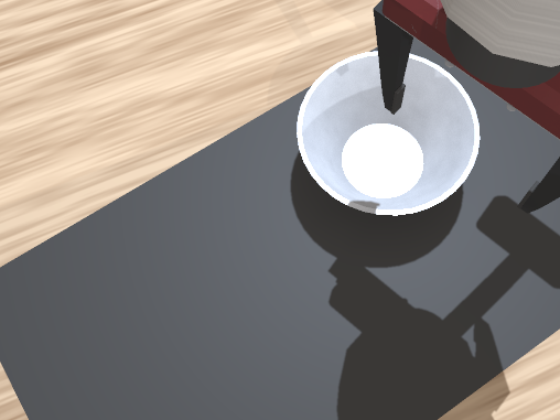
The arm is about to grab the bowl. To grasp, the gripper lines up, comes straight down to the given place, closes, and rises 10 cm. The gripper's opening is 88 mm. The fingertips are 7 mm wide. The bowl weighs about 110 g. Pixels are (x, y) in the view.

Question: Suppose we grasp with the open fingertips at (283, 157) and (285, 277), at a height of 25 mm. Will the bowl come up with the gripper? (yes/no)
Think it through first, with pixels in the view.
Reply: Way in: clear.
Between the pads: nothing. They close 8 mm to the side of it.
Answer: no
